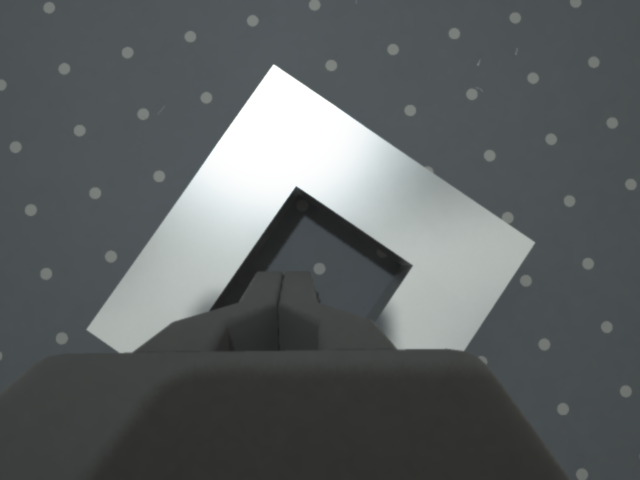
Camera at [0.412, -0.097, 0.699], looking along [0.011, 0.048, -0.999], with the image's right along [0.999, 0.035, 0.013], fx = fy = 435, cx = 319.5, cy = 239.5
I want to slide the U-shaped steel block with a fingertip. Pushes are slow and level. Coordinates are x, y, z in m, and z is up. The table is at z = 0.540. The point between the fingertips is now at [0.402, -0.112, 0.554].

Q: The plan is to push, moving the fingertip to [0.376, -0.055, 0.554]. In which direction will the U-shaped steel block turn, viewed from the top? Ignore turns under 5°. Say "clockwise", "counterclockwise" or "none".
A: clockwise

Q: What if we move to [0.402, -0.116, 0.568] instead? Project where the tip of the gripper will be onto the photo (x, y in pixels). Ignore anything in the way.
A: [280, 322]

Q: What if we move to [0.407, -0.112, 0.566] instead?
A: [296, 309]

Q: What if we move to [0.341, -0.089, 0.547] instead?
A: [112, 228]
